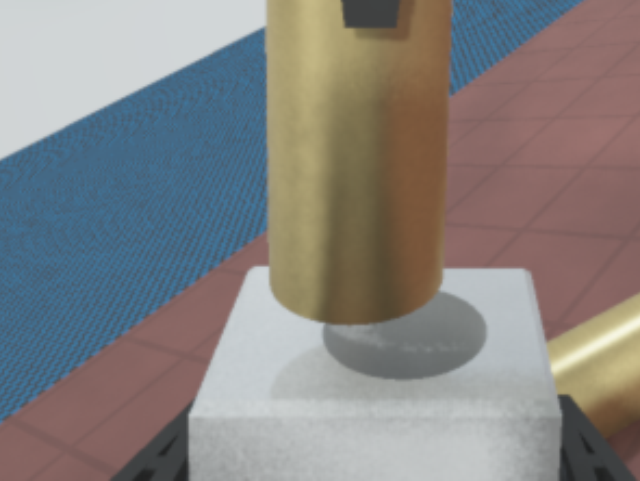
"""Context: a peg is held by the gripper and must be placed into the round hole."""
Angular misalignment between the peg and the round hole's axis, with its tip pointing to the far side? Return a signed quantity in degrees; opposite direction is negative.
3
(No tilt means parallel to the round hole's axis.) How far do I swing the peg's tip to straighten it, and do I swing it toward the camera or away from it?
3°, toward the camera
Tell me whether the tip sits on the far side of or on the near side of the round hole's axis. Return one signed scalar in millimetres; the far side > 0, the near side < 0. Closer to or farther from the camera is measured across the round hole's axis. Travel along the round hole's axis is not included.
-9.5
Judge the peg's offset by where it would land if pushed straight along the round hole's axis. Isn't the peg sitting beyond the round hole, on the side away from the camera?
No
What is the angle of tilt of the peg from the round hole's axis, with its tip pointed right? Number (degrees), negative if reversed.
0
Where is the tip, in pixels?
(357, 273)
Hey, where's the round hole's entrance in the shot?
(405, 329)
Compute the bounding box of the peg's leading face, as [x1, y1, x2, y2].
[269, 231, 442, 325]
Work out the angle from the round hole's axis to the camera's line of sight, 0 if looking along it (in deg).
59°
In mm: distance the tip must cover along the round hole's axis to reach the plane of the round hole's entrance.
14.5 mm
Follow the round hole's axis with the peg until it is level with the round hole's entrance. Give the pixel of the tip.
(356, 367)
